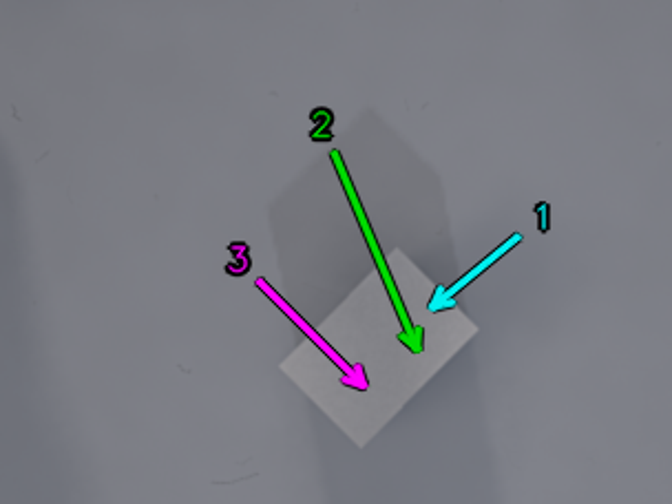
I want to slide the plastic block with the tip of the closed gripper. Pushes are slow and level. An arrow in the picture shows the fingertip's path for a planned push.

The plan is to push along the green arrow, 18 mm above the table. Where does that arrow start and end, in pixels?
From [334, 153] to [417, 348]

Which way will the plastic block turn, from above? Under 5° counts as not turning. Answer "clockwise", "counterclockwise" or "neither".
clockwise
